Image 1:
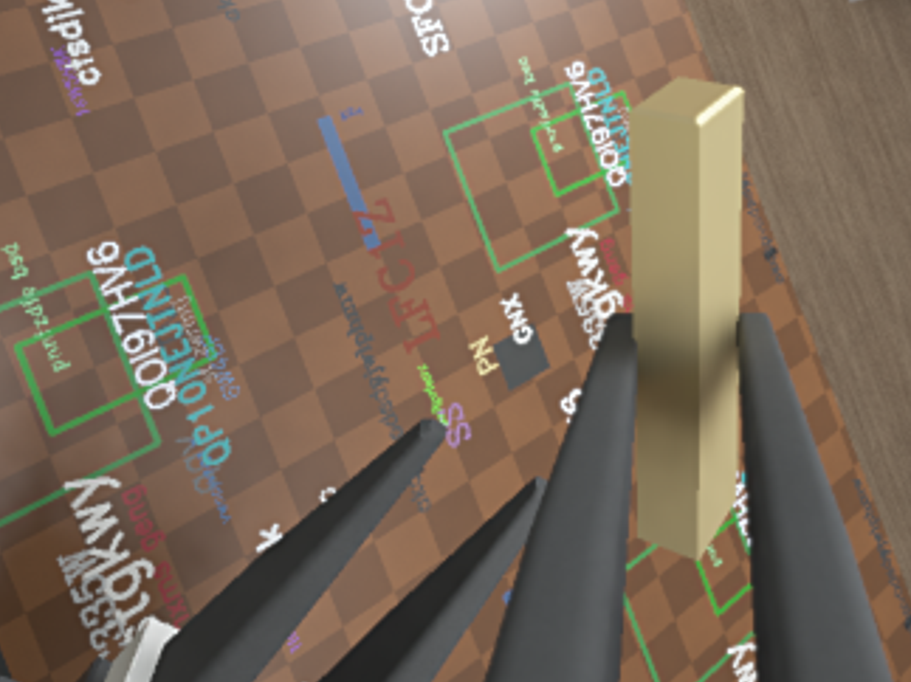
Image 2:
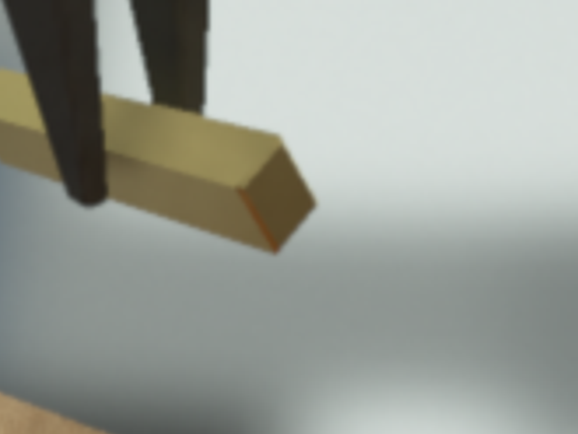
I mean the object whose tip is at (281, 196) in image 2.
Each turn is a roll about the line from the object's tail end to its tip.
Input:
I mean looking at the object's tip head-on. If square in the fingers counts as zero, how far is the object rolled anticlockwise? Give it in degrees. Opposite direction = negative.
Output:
26

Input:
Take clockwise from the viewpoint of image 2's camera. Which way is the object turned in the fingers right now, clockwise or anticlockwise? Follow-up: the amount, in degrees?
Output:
26° anticlockwise

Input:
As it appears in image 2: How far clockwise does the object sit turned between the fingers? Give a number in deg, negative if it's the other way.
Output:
-26
